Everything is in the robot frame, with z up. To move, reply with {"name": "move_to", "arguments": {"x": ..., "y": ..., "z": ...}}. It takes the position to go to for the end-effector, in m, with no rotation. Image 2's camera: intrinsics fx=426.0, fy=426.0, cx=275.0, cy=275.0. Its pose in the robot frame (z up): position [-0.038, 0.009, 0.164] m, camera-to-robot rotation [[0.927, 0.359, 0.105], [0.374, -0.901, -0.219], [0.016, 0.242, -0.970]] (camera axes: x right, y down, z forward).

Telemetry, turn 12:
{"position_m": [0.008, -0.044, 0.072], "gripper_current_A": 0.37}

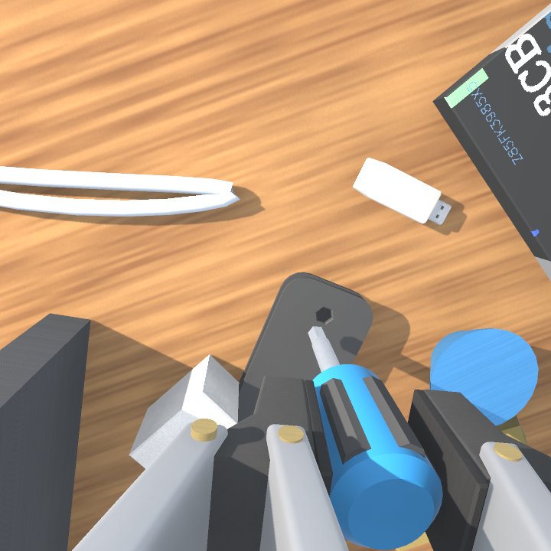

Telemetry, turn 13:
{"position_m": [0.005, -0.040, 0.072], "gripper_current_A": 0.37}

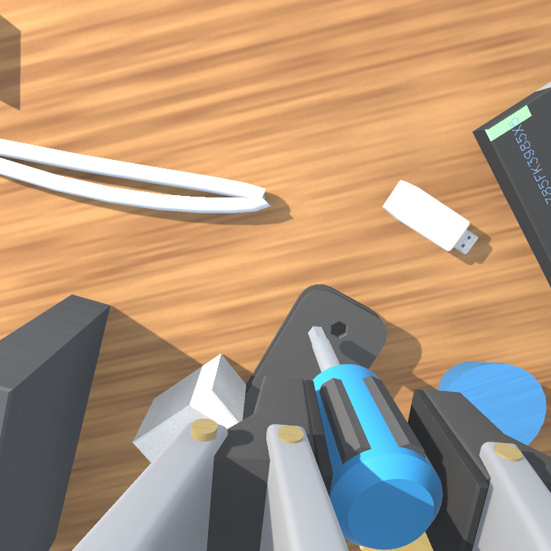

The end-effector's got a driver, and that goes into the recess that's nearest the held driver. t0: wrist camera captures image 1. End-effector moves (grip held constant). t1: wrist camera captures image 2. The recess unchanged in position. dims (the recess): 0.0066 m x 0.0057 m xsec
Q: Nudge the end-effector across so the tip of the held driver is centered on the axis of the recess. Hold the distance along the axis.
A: {"name": "move_to", "arguments": {"x": 0.015, "y": -0.038, "z": 0.072}}

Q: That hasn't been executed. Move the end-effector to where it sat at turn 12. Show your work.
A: Now at [0.005, -0.040, 0.072]
Move by [0.003, -0.004, 0.000]
x: 0.005 + 0.003 = 0.008
y: -0.040 - 0.004 = -0.044
z: 0.072 + 0.000 = 0.072
So: {"name": "move_to", "arguments": {"x": 0.008, "y": -0.044, "z": 0.072}}
